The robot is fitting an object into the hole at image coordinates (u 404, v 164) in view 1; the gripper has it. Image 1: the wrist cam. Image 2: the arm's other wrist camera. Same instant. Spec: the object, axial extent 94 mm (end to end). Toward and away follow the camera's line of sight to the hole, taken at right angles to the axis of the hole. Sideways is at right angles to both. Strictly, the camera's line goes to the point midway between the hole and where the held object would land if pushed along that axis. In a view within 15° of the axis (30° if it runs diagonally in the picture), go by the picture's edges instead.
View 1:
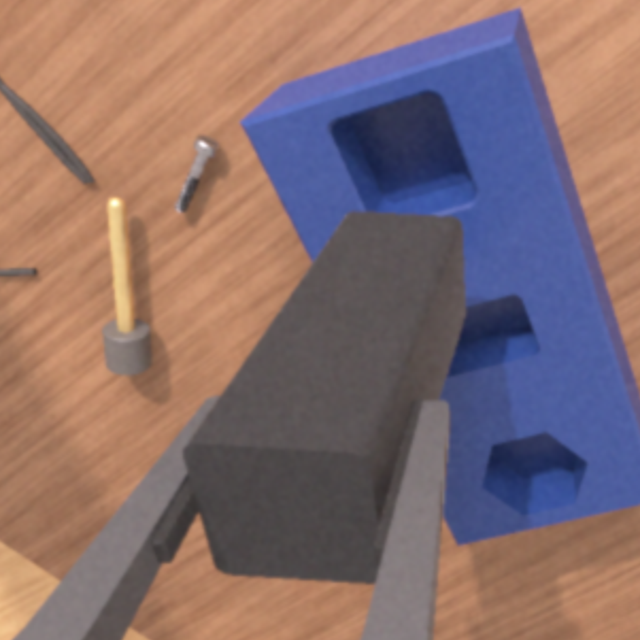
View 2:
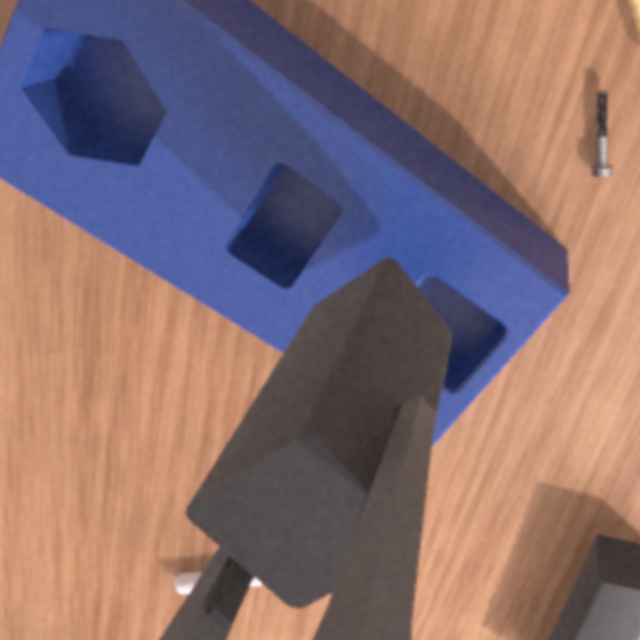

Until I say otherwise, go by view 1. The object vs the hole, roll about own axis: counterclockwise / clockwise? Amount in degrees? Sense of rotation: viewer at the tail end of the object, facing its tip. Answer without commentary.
19° clockwise
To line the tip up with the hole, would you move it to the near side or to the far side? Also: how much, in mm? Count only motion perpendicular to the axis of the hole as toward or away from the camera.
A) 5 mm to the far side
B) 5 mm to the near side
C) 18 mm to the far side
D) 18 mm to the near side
D
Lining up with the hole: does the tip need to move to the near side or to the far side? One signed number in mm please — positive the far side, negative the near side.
-18
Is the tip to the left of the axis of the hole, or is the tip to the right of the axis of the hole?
Right
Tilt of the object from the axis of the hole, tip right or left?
Right
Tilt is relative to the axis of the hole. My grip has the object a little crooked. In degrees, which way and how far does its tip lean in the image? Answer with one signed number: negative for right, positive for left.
-3°
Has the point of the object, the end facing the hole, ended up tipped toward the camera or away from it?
Toward the camera
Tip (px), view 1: (407, 267)
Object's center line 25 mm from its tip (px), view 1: (384, 314)
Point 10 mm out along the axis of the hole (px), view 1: (398, 177)
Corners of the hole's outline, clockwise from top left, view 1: (325, 125), (437, 90), (479, 201), (374, 231)
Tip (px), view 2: (382, 323)
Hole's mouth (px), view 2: (441, 336)
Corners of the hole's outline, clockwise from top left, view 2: (428, 272), (510, 330), (453, 395), (373, 343)
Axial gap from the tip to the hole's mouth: 22 mm
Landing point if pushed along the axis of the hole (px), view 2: (396, 292)
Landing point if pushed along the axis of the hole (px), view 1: (419, 233)
